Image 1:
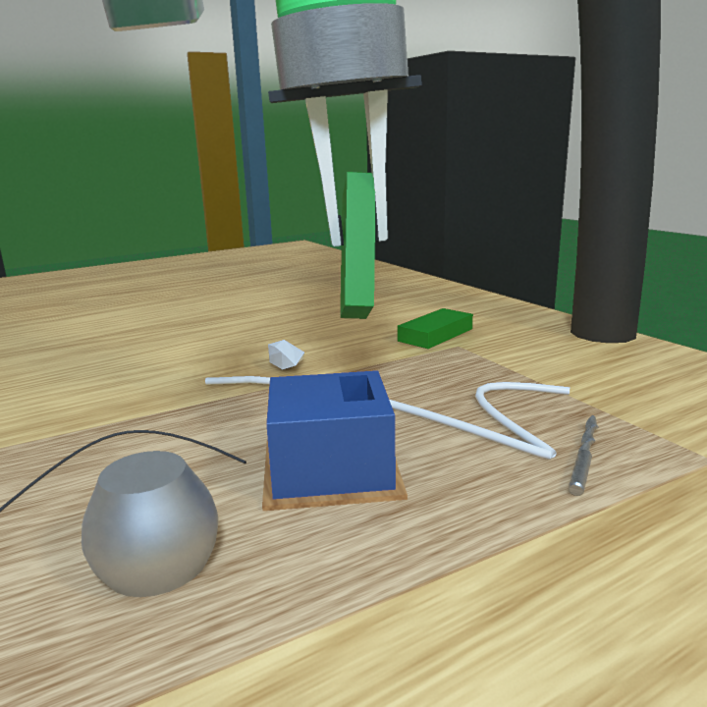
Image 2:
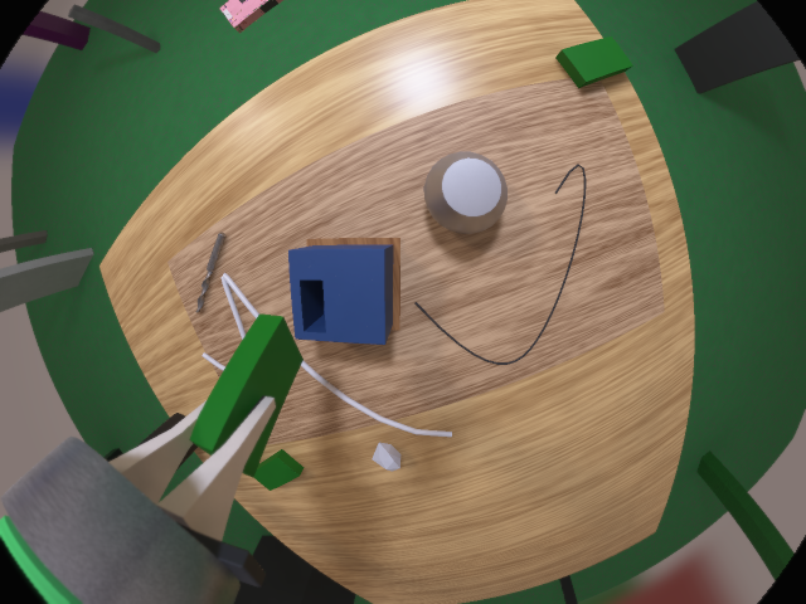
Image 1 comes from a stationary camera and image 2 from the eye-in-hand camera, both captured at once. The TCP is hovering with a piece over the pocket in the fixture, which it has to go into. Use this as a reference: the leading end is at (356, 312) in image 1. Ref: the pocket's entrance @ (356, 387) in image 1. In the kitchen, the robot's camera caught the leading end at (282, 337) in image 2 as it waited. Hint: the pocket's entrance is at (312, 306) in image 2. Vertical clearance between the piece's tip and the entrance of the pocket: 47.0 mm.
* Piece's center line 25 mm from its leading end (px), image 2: (264, 370)
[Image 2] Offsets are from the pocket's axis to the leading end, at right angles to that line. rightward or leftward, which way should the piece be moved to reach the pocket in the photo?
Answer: rightward
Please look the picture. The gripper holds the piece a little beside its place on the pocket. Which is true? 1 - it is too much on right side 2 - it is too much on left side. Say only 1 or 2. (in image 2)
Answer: 2
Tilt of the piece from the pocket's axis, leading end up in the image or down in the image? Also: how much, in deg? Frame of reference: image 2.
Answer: Up, 27 degrees
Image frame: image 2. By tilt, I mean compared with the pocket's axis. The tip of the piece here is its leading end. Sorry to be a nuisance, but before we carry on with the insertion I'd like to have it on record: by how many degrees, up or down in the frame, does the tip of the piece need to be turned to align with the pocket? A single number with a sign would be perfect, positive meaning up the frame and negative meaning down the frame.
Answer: -27°
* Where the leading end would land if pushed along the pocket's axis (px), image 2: (310, 315)
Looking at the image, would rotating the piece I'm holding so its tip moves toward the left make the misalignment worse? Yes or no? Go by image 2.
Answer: No
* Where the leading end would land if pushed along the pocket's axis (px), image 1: (358, 383)
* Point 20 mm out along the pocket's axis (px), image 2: (301, 314)
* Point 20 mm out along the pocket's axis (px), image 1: (355, 357)
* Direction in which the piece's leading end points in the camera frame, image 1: [-0.01, 0.99, -0.14]
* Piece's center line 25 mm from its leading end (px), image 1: (356, 273)
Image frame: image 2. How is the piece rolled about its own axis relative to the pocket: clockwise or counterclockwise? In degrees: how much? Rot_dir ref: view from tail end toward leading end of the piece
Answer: 0 degrees
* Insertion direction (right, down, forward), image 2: [0.08, -0.25, 0.96]
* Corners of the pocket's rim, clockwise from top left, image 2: (299, 280), (322, 280), (326, 333), (303, 331)
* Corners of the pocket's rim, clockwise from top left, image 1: (338, 376), (367, 374), (375, 399), (343, 401)
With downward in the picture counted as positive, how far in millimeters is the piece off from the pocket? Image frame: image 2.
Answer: +6 mm
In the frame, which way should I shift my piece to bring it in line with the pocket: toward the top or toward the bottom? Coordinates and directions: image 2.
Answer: top
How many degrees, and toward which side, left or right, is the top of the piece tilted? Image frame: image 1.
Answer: 2 degrees, right
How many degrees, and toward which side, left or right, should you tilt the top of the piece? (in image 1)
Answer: 2 degrees, left
